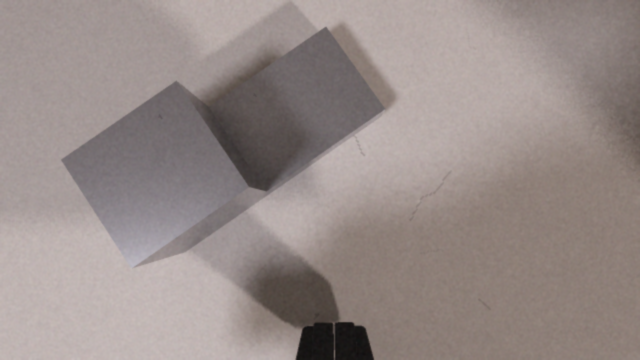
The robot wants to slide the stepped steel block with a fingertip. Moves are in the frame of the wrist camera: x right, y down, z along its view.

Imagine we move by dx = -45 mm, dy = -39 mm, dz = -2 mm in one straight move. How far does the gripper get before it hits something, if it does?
About 42 mm
